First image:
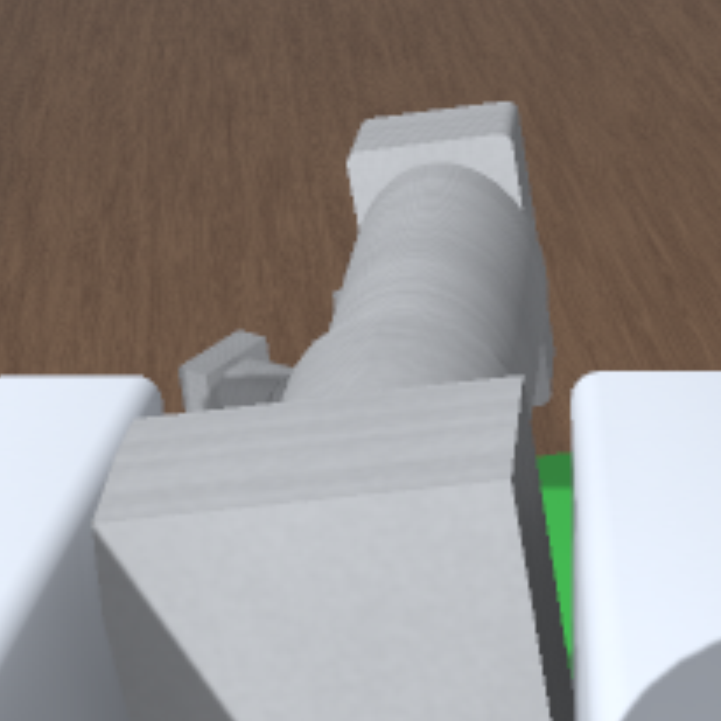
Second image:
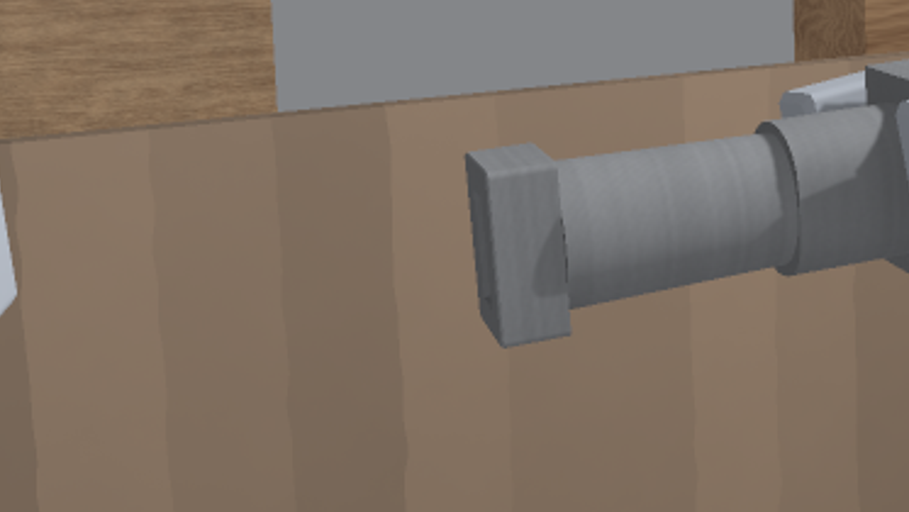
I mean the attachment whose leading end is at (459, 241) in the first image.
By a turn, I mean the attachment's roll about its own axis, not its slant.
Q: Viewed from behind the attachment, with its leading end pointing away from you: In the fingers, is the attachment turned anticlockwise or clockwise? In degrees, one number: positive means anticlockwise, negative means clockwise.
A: +7.6
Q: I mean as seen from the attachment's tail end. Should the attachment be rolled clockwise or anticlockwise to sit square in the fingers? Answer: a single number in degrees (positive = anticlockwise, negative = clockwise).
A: -7.6
